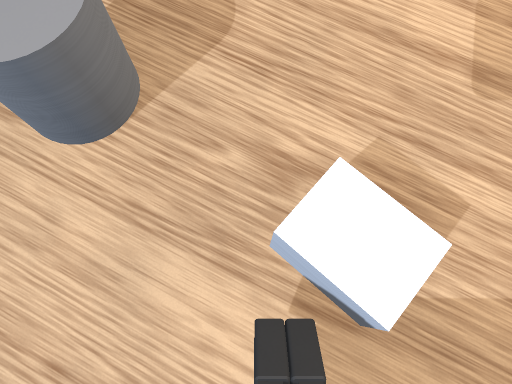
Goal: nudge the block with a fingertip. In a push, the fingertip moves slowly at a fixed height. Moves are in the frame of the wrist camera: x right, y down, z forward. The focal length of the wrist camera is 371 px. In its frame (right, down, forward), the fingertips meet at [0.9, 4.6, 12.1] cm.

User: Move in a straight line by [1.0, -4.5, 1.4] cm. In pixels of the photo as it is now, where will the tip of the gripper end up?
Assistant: [309, 194]

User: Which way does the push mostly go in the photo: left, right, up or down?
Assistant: up

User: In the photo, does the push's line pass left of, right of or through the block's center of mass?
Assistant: Left of it

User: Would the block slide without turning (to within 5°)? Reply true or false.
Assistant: false
